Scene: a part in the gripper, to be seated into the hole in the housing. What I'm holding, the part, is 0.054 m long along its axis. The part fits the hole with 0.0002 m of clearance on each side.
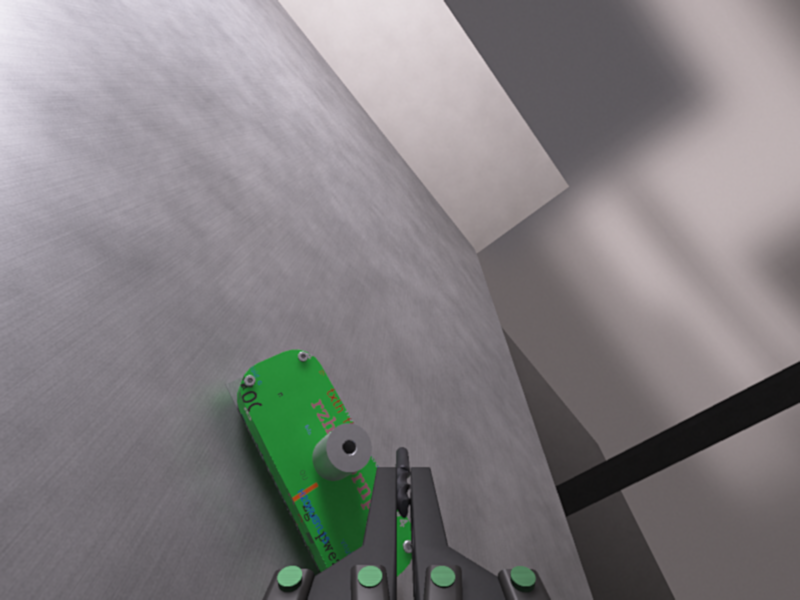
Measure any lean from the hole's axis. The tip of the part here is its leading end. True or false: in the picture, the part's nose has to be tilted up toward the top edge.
False
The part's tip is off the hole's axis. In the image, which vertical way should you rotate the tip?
Down
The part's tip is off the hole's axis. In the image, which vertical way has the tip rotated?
Up
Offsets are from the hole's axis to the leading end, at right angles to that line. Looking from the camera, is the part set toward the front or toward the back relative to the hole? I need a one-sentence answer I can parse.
It is set toward the back.
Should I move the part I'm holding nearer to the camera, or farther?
I should move it nearer.
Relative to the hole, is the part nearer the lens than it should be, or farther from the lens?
Farther
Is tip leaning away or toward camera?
away
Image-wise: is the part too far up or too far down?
Too far down
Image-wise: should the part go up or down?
Up
